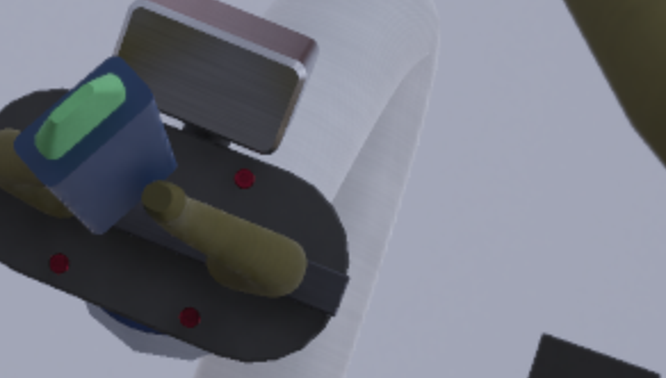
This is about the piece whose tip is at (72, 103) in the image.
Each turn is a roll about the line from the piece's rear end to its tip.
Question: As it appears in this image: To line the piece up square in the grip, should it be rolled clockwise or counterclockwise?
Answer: counterclockwise
